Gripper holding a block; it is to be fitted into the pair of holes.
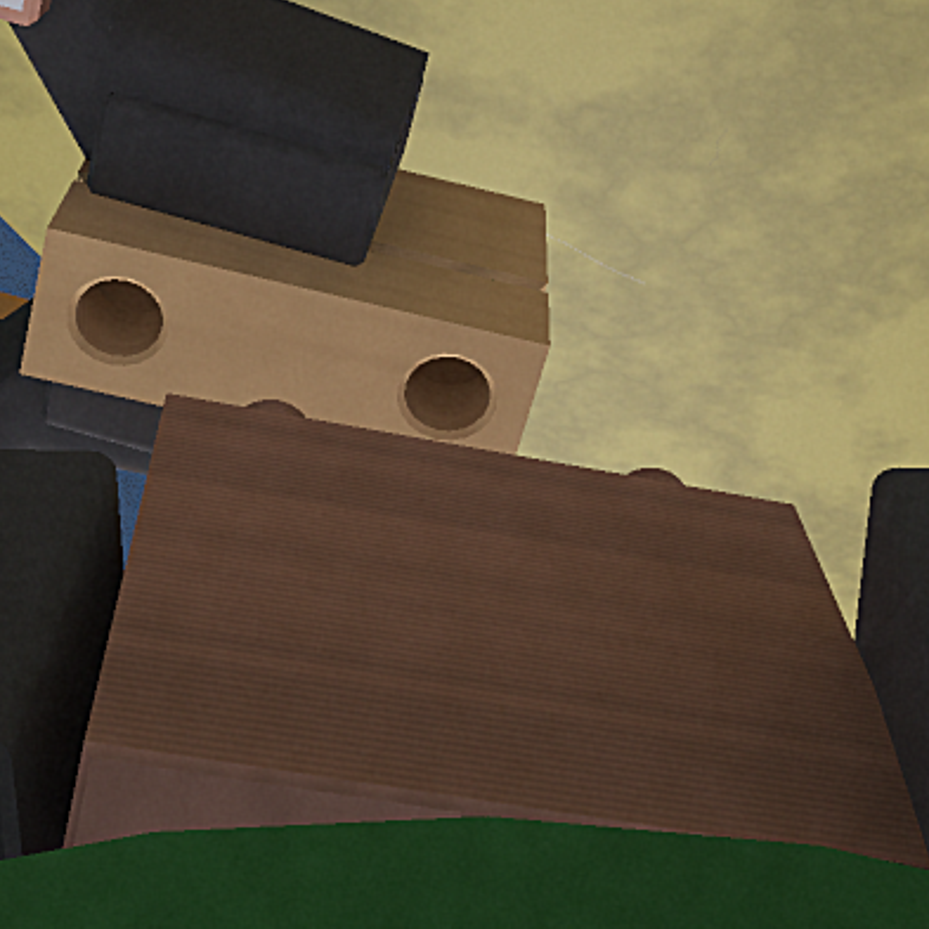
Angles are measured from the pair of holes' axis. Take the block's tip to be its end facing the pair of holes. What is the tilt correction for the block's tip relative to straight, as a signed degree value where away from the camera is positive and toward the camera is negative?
-5°
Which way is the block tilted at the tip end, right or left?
Left
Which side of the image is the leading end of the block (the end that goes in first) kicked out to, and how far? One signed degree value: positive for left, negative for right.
4°
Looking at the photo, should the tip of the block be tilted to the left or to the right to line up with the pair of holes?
To the right.
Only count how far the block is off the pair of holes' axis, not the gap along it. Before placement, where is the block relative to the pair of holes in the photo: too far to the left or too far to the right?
It's too far to the right.
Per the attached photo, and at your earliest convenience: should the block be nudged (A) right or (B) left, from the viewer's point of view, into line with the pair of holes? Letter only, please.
B
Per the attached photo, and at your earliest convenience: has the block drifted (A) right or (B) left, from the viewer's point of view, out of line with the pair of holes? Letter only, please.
A
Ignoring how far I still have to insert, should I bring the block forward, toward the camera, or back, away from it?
I should bring it back.
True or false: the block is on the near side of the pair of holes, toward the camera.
True
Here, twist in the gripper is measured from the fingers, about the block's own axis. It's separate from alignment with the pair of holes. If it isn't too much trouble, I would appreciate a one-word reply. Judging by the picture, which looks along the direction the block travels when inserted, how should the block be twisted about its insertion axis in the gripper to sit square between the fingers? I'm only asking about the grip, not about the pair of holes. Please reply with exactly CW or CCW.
CCW
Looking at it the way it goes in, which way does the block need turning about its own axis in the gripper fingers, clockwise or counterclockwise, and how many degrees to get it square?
12° counterclockwise
